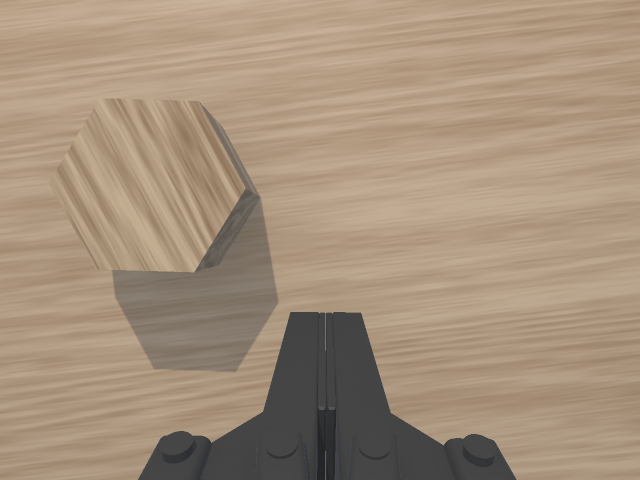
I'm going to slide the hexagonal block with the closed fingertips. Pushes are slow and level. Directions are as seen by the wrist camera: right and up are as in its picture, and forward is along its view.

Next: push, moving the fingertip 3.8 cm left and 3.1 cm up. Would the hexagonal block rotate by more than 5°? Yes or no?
Yes
